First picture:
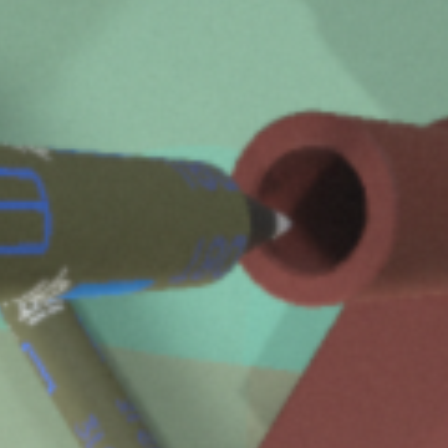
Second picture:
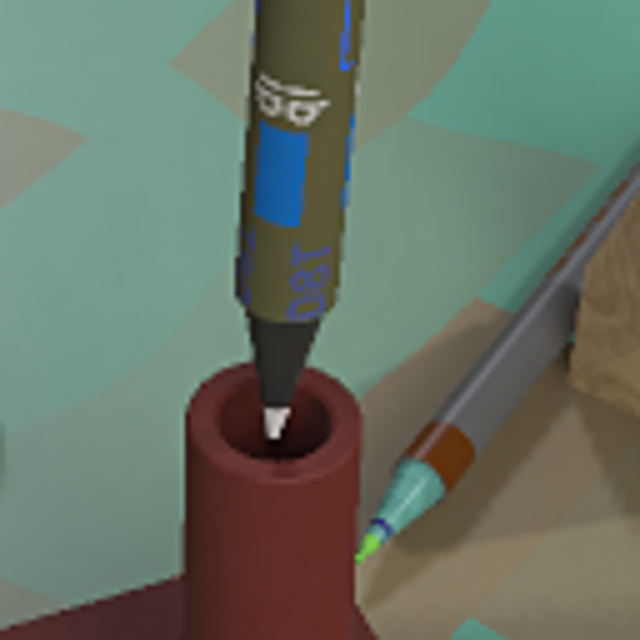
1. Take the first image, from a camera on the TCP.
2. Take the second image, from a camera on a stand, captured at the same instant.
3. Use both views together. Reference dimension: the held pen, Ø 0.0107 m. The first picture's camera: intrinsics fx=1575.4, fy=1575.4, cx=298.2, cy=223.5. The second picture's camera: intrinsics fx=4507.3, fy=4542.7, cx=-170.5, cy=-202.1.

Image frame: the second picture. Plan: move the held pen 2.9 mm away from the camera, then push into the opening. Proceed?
No. Swing the held pen's back end 2° left and 4° toward the camera, pivoting on its leading end. Then make that move, and slide it straight in.
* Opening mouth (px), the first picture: [308, 208]
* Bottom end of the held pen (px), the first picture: [284, 224]
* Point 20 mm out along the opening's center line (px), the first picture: [199, 207]
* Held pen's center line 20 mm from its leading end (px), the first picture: [188, 224]
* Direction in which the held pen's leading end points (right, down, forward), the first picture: [0.39, 0.00, 0.92]
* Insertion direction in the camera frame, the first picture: [0.46, 0.00, 0.89]
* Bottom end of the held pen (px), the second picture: [273, 435]
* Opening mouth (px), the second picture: [274, 418]
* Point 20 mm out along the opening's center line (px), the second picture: [279, 276]
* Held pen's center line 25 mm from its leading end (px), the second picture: [289, 246]
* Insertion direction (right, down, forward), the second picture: [0.03, 0.80, 0.59]
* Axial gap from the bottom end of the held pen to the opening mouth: 0.2 mm
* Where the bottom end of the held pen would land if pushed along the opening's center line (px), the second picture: [273, 437]
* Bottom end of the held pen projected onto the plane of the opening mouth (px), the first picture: [285, 223]
